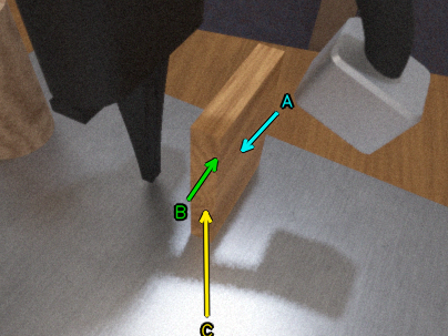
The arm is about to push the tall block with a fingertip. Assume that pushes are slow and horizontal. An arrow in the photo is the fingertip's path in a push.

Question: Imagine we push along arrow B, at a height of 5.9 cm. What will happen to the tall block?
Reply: It slides along with almost no turn.
